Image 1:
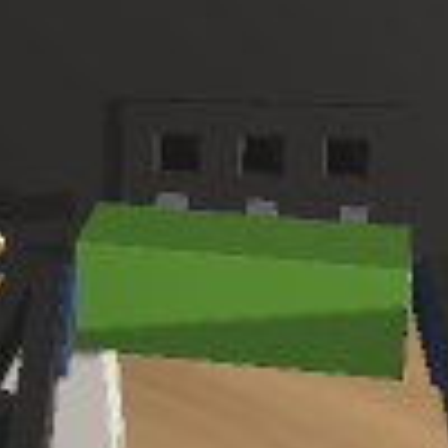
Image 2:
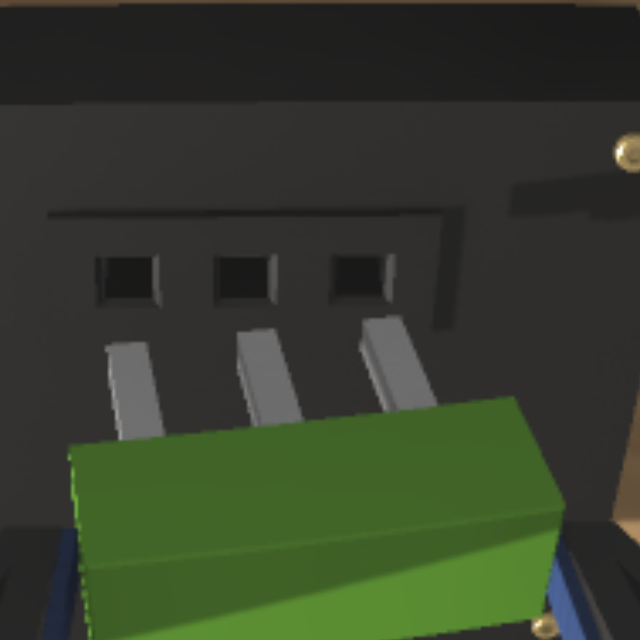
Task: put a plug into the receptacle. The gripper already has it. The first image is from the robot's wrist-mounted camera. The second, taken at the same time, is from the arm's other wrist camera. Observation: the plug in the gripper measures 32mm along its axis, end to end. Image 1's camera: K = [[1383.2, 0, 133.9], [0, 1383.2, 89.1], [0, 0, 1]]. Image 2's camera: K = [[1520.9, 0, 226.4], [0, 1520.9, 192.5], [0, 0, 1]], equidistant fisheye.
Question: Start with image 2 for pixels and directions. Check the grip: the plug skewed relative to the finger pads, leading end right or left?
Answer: Left

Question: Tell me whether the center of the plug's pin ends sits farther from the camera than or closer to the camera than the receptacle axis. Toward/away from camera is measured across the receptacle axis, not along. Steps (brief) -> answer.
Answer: Image 2: leading end at (255, 346), receptacle at (244, 281)
Image 1: leading end at (262, 213), receptacle at (261, 157)
Let g be the gap along the axis, d the offset away from image 2's camera, and s the offset to the right in image 2
s ≈ 0.7 mm
In image 2 it looks 6.1 mm out along the axis: 0.58 g + 0.82 d = 6.1
In image 1 it looks 7.4 mm out along the axis: 0.32 g - 0.94 d - 0.16 s = 7.4
Solving: g = 14.7 mm, d = -3.0 mm
Final answer: Closer

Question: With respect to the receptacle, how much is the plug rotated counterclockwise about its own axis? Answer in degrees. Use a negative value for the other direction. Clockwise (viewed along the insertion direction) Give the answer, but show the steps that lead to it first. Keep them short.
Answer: Across its leading end, its midline runs from (107, 360) to (398, 331)
Matched to the receptacle, that would run from (107, 360) to (398, 331)
So it's rolled about 0°
Final answer: 0

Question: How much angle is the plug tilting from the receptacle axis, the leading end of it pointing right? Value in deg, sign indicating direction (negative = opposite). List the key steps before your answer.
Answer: Leading end at (255, 346)
30 mm back along its center line: (322, 576)
If it were straight, that would be at (267, 579)
The difference has a component of 55.3 px right
At about 12.82 px/mm, that's 55.3 / 12.82 = 4.3 mm
Its tail end leans asin(4.3 / 30) = 8° that way, so its leading end points left
Final answer: -8
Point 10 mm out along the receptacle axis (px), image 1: (265, 179)
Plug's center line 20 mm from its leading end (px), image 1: (248, 269)
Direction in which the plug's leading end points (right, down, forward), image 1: [0.17, -0.25, 0.95]
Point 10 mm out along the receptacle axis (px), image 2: (247, 340)
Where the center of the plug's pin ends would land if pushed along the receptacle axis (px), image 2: (250, 256)
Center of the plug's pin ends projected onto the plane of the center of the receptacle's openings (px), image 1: (256, 177)

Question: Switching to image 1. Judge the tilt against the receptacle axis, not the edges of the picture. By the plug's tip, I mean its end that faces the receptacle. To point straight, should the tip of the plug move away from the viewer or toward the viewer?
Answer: toward

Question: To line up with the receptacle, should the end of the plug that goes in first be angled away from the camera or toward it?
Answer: toward
